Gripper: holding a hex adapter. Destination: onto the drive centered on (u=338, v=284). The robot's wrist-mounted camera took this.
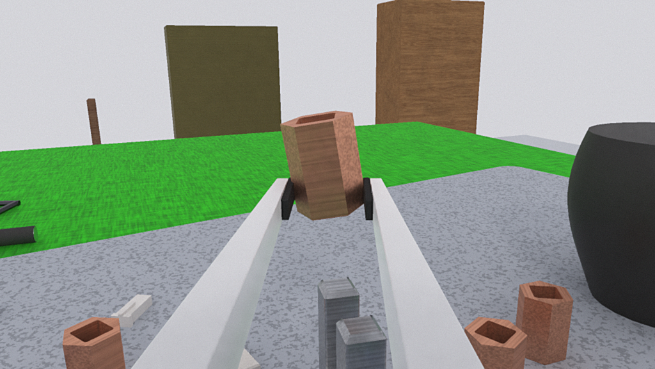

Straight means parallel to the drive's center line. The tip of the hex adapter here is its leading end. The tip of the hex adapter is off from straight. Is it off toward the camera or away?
away
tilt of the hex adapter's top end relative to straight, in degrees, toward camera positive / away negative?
+2.0°
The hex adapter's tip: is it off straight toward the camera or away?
Away, by 2.0°.
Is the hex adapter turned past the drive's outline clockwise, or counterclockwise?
clockwise
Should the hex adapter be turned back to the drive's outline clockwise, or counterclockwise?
counterclockwise
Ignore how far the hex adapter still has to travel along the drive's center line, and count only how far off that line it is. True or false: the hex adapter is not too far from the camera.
False
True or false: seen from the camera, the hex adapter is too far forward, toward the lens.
False
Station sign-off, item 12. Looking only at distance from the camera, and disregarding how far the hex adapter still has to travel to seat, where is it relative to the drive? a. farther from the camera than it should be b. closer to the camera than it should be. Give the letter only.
a
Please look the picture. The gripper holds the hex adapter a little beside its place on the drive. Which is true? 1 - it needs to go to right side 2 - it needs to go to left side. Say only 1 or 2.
1
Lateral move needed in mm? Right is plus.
1.5 mm
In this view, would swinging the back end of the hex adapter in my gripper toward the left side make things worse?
Yes
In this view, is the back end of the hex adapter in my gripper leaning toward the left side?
Yes
